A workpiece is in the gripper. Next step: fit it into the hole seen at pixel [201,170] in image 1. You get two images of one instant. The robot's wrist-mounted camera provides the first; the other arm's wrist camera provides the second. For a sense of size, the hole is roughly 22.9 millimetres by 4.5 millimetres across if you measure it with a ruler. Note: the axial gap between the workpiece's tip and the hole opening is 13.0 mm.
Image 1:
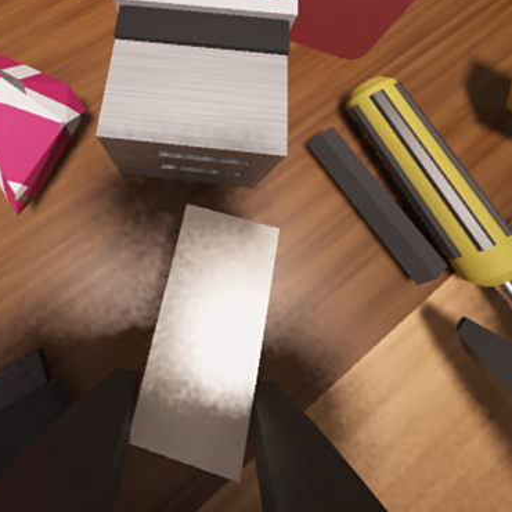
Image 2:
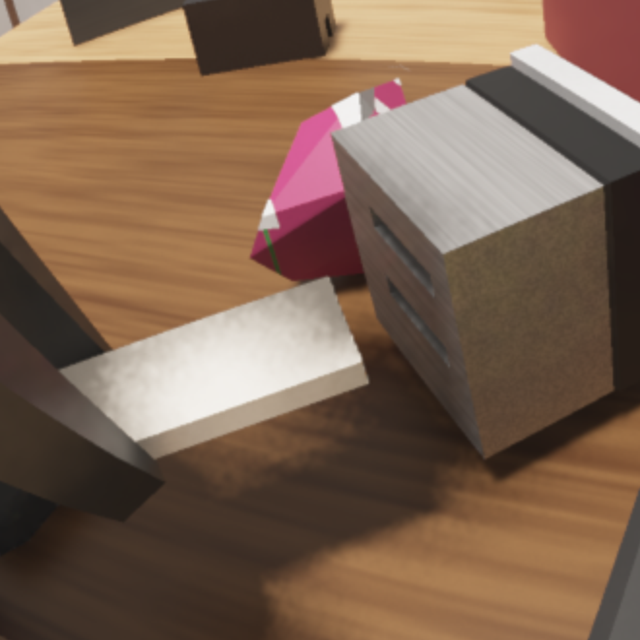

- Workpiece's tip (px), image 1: (231, 216)
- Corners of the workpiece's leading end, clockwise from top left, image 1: (187, 203), (279, 228), (276, 229), (187, 206)
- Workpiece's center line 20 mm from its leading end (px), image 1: (213, 306)
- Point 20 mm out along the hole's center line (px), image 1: (194, 245)
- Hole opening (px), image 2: (416, 318)
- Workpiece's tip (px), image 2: (347, 326)
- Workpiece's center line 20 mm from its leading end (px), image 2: (218, 371)
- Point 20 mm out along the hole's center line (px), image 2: (305, 369)
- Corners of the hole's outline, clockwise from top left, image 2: (385, 273), (445, 347), (450, 368), (390, 293)
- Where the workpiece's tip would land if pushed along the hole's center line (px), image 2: (426, 291)
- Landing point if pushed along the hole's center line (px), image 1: (234, 164)
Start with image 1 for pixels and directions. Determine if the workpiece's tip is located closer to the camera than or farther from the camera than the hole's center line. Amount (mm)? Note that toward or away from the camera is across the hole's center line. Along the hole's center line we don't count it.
11 mm closer
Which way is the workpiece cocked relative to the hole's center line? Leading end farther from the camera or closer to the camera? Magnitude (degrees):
1° farther
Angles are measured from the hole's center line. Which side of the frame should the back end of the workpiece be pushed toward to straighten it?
Right
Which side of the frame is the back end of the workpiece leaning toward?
Left
